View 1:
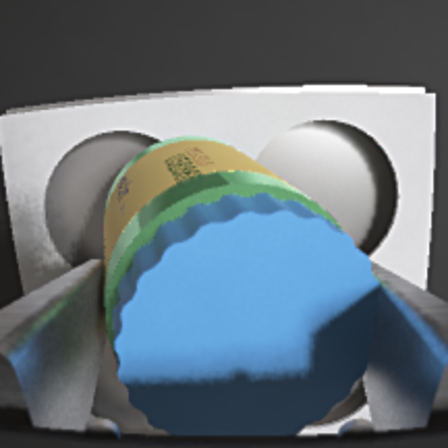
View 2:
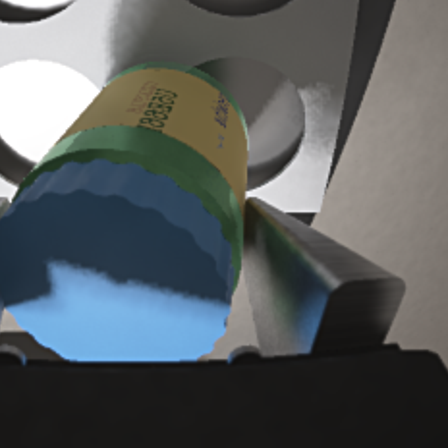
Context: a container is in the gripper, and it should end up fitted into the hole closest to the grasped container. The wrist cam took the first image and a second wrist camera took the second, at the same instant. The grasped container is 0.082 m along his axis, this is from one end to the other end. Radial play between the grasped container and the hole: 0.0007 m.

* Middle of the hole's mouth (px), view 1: (121, 213)
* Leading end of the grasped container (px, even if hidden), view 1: (189, 219)
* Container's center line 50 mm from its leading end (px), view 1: (221, 279)
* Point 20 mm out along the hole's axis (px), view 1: (112, 227)
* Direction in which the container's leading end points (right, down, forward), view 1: [-0.24, -0.36, 0.90]
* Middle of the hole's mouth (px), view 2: (231, 130)
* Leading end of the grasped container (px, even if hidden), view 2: (167, 137)
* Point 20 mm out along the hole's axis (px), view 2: (238, 158)
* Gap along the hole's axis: 8.5 mm
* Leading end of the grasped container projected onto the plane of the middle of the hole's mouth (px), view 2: (167, 126)
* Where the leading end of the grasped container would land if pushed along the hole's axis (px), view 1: (189, 213)
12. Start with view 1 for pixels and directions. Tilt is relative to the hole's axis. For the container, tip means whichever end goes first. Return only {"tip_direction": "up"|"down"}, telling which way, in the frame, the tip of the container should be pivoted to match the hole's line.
{"tip_direction": "down"}
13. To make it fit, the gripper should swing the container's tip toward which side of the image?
Right
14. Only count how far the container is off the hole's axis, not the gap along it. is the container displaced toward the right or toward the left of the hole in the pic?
toward the right
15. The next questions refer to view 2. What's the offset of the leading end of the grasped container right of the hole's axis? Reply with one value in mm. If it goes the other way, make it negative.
-23.8
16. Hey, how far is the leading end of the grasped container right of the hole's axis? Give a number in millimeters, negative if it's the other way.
-23.8
